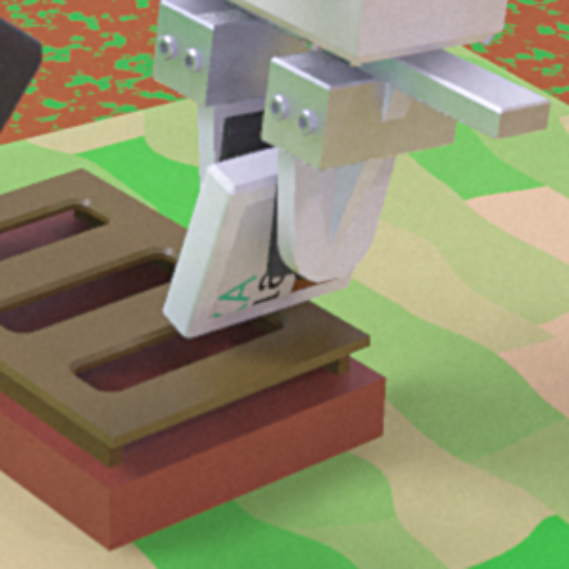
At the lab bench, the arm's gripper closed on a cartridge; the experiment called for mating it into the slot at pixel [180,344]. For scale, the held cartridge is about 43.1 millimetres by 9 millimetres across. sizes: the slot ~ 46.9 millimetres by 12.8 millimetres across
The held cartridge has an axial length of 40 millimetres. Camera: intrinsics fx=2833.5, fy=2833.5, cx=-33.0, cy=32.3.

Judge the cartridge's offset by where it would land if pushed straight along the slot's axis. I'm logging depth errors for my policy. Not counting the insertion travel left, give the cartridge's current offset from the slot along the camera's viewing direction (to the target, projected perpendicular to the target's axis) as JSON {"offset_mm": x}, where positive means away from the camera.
{"offset_mm": 15}
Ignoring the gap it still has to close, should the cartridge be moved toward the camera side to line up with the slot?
Yes
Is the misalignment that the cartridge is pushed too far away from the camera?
Yes
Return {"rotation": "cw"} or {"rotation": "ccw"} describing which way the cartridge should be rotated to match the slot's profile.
{"rotation": "ccw"}
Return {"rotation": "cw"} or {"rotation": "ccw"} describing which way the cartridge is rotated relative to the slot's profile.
{"rotation": "cw"}
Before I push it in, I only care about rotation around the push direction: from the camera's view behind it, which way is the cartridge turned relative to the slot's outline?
Clockwise
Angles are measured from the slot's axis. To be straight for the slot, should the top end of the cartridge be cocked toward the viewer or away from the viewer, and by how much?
Away from the viewer, 12.5°
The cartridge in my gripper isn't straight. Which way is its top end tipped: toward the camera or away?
Toward the camera.
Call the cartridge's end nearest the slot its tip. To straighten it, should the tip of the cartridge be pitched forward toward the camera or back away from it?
The tip should be pitched forward toward the camera.
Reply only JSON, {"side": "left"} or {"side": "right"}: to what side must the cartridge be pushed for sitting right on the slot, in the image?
{"side": "left"}
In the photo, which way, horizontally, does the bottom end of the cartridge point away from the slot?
Left
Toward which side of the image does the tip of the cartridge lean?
Left
